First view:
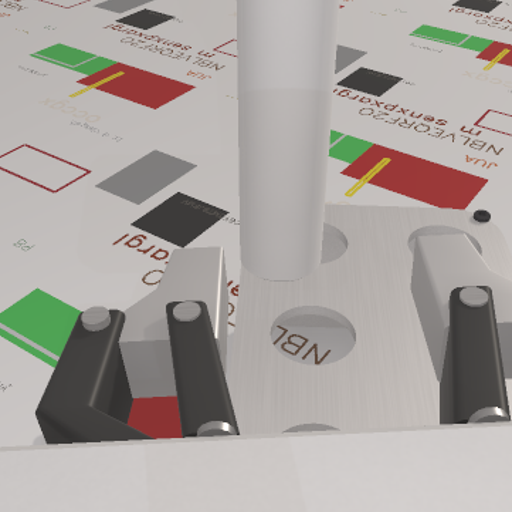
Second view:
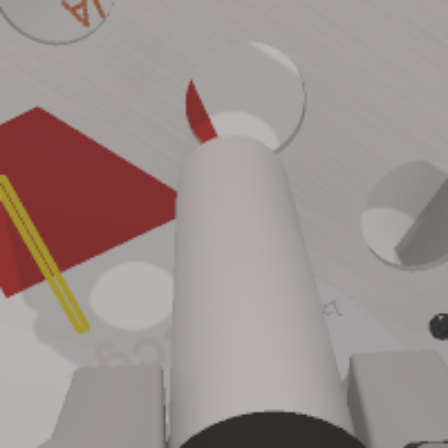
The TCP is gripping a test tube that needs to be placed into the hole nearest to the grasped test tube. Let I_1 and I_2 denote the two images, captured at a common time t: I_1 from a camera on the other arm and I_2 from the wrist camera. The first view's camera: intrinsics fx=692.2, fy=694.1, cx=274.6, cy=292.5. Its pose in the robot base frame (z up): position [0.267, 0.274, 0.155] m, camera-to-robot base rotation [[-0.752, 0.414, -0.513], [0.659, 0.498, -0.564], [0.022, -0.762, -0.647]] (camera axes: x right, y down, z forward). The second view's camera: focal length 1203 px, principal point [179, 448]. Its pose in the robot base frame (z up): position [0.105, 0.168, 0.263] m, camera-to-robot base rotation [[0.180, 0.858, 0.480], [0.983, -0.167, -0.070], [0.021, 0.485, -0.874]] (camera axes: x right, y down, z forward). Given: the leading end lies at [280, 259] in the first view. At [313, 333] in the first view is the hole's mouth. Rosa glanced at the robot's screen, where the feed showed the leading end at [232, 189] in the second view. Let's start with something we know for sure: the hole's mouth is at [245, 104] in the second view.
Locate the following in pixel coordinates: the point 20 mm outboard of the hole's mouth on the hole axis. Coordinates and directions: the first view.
[317, 279]

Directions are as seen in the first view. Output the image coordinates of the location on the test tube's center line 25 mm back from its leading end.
[283, 172]

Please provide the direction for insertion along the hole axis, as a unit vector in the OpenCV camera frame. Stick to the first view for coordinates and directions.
[-0.02, 0.76, 0.65]

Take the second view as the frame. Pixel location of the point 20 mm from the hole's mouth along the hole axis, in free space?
[253, 129]

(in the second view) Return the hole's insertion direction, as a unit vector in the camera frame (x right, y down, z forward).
[-0.02, -0.48, 0.87]

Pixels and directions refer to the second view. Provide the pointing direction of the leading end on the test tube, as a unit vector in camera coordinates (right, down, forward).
[0.01, -0.47, 0.88]

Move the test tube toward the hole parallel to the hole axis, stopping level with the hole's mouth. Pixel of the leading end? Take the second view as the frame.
[224, 150]

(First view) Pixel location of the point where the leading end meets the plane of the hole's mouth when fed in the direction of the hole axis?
[277, 336]

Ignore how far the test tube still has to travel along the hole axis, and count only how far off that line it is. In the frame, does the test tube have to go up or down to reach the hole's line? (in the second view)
It has to go up in the frame.

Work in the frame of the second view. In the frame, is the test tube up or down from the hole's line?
It's down from the line in the frame.

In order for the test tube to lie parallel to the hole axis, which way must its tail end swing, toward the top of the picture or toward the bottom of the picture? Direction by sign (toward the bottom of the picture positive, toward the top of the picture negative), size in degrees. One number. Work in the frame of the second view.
1

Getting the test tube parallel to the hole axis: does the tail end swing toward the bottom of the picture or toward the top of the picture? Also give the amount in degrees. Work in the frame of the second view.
down, 1°

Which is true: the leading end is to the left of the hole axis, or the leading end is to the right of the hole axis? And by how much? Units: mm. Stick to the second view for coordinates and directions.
left, 4.1 mm

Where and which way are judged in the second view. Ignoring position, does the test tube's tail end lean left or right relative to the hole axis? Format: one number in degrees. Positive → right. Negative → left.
-2

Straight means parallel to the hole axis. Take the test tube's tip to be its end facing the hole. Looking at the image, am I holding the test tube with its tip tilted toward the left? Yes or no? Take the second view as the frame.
No
